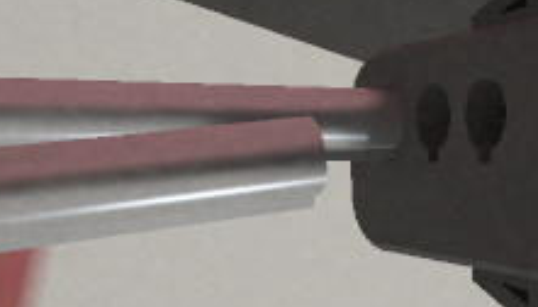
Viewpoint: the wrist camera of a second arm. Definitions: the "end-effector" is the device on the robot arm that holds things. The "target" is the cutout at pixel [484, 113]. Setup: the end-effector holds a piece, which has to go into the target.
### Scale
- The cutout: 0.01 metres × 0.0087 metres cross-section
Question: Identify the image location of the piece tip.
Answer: (312, 155)

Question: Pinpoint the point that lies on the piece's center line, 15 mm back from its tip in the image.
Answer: (167, 173)

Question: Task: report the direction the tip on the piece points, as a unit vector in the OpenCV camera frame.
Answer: [0.88, -0.12, 0.45]

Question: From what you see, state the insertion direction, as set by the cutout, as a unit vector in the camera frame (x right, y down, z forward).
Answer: [0.86, -0.02, 0.51]

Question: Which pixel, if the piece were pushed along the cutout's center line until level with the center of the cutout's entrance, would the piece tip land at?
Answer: (482, 154)

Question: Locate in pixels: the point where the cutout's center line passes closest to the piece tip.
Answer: (313, 110)

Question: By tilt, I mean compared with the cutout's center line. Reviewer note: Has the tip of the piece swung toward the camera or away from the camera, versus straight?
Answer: The tip has swung 3° toward the camera.

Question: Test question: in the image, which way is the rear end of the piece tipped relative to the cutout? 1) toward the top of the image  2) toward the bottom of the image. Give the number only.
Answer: 2

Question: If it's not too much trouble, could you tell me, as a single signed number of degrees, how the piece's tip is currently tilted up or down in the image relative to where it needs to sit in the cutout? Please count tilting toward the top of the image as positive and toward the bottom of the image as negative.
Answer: +6°

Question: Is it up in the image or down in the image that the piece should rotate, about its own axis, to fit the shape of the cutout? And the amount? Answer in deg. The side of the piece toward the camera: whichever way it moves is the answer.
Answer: 24 degrees up
